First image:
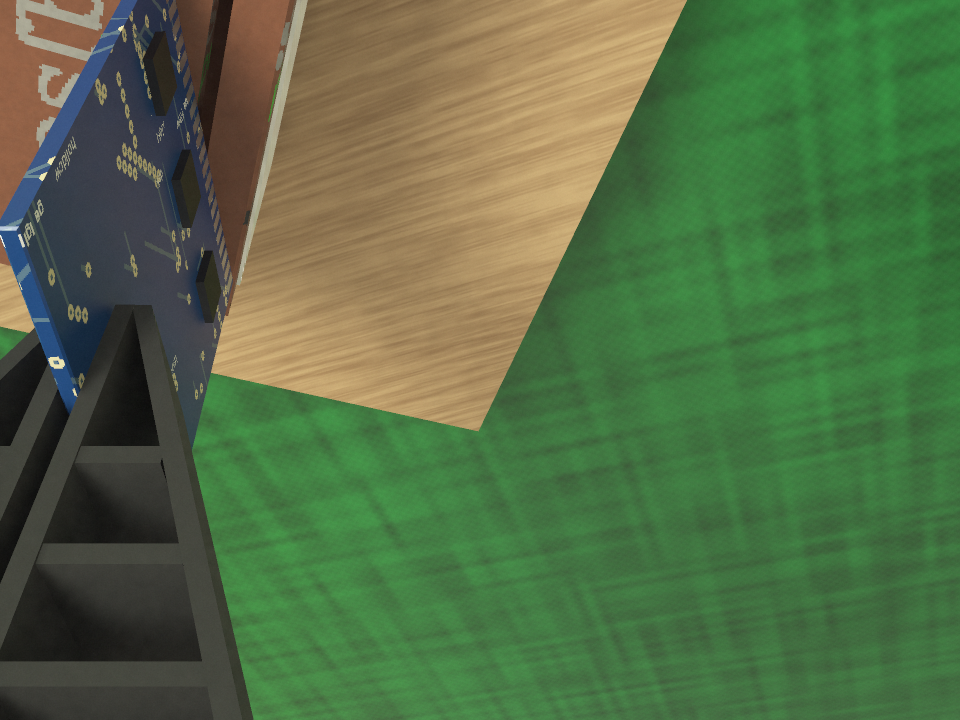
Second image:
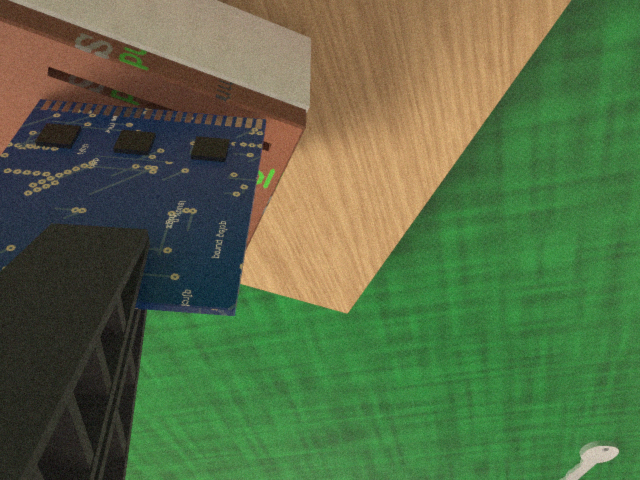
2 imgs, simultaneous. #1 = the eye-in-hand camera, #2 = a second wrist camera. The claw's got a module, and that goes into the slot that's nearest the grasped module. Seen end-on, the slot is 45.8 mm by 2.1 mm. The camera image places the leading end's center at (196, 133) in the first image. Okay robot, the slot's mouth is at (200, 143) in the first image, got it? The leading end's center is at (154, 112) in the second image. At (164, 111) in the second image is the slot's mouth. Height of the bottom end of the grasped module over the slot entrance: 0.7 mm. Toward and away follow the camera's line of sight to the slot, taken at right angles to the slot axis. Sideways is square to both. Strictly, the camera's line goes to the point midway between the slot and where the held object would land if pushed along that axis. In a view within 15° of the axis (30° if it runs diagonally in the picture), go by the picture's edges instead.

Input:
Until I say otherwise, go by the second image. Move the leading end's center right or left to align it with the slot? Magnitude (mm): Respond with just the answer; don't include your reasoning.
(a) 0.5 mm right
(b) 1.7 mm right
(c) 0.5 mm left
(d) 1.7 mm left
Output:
b

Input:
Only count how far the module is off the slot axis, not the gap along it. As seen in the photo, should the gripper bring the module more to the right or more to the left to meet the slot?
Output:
It should bring it more to the right.

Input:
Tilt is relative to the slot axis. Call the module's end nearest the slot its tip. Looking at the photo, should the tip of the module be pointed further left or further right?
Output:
It should be pointed further left.

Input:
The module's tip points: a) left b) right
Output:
b

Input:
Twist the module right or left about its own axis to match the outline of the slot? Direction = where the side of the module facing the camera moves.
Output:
Right

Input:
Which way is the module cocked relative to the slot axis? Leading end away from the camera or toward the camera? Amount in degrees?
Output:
Away, 1°
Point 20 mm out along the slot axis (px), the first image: (164, 242)
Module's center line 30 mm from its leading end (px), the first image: (143, 287)
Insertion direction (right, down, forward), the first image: [0.00, -0.69, 0.72]
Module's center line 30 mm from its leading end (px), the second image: (115, 205)
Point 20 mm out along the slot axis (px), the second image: (144, 171)
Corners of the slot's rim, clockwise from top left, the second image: (48, 66), (271, 143), (268, 151), (47, 75)
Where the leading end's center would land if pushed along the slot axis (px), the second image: (155, 110)
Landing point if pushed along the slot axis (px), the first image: (198, 130)

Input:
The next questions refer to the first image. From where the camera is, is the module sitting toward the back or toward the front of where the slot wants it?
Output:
front

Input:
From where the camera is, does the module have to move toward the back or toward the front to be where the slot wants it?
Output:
back
